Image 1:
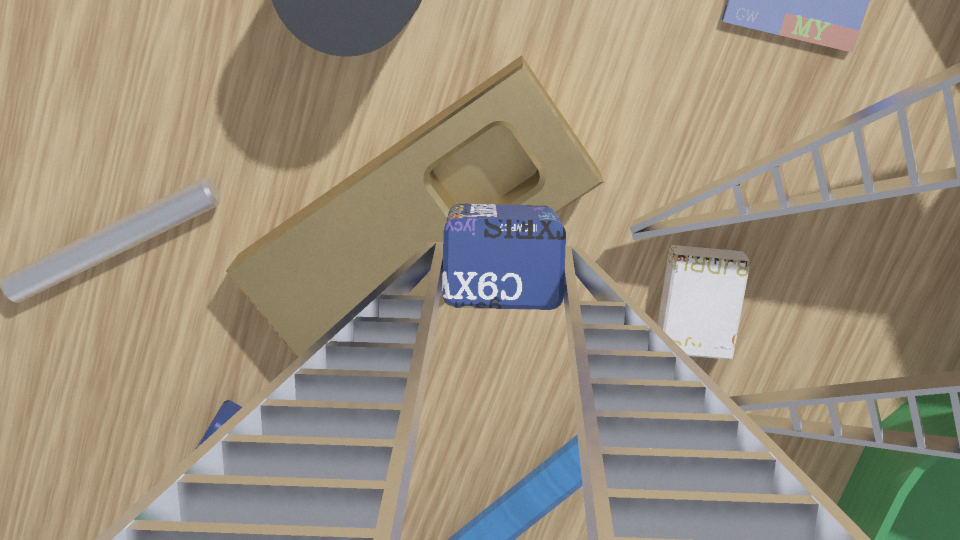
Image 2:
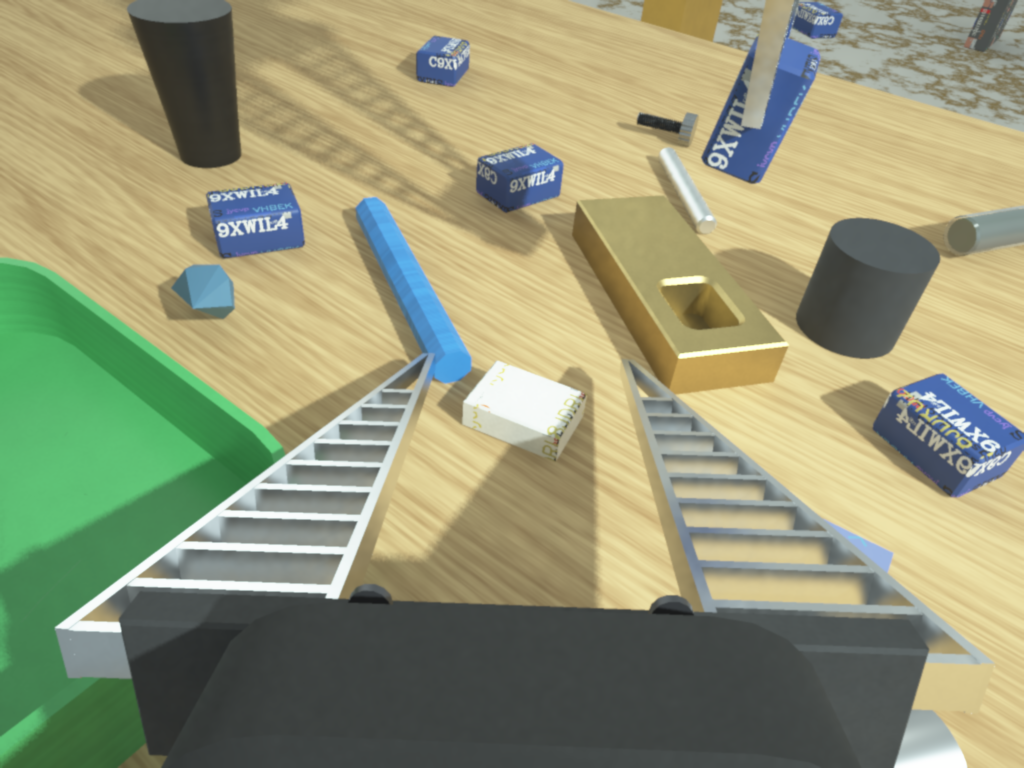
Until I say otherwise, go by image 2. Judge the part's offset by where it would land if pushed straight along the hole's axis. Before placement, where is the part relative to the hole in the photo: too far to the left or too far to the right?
It's too far to the left.
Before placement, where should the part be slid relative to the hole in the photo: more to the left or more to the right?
It should be slid more to the right.
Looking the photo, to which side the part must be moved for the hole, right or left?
Right
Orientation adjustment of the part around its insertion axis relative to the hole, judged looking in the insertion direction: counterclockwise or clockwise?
counterclockwise
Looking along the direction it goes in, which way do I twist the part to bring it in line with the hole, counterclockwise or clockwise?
Twist it 36° counterclockwise.
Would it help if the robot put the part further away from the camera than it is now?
Yes
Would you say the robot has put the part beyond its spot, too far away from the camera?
No
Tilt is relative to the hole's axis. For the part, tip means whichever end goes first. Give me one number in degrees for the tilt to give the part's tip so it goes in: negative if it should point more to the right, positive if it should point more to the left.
-9°
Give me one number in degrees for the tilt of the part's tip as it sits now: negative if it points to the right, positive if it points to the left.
+9°
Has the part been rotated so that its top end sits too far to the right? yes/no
yes
